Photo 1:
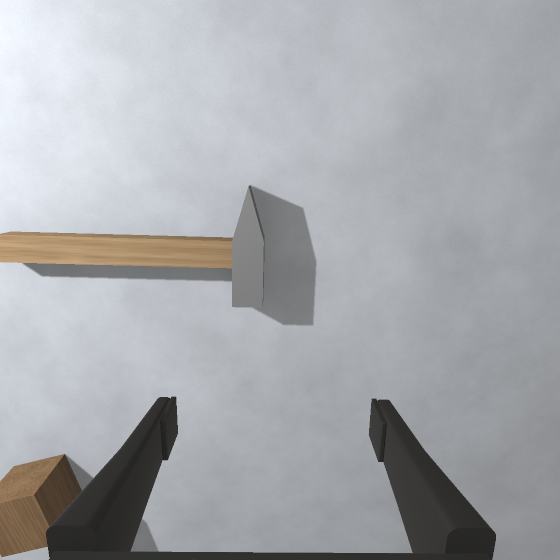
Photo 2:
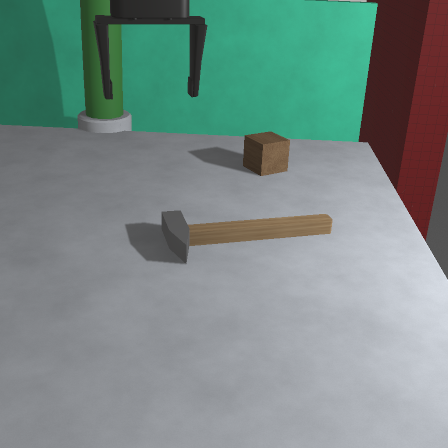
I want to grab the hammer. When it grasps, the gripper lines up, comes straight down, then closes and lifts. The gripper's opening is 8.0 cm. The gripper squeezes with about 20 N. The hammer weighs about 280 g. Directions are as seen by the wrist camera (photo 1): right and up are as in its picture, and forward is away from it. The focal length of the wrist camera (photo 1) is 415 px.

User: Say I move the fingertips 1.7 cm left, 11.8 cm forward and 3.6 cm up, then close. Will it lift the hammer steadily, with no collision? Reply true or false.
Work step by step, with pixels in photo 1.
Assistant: Open fingertips: (195, 307) and (309, 309)
Their height above the table: 2.7 cm
Way in: clear.
Between the pads: nothing. They close 0.5 cm short of it.
Answer: false
